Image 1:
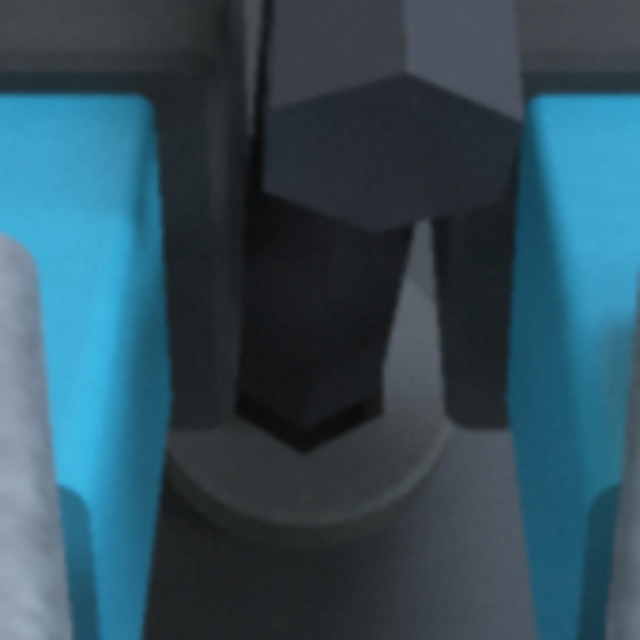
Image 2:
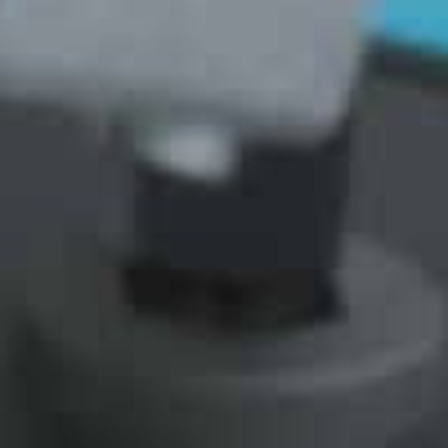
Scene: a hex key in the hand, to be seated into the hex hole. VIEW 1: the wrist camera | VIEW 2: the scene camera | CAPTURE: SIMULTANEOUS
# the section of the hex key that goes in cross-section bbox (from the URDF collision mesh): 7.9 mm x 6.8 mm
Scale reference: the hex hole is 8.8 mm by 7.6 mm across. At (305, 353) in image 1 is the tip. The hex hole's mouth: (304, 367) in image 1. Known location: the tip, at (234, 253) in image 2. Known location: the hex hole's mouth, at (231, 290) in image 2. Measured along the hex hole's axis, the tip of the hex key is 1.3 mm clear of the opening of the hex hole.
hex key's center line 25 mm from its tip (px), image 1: (355, 24)
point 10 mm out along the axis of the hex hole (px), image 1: (321, 258)
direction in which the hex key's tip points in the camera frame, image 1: [-0.09, 0.68, 0.73]
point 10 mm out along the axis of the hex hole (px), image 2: (254, 21)
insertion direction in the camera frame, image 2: [-0.08, 0.95, 0.31]
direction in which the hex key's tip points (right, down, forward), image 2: [-0.08, 0.95, 0.31]
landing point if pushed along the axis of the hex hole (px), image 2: (231, 289)
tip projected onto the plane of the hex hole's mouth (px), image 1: (302, 366)
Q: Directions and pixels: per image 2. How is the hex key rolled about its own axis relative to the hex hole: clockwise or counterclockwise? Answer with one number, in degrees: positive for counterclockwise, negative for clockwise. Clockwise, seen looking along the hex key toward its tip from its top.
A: 0
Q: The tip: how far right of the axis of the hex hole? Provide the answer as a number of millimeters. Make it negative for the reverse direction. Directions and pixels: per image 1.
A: -0.1
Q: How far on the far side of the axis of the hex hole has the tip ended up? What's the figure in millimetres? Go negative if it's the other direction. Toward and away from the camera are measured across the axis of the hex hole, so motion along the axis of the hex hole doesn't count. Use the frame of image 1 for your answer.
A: 0.0
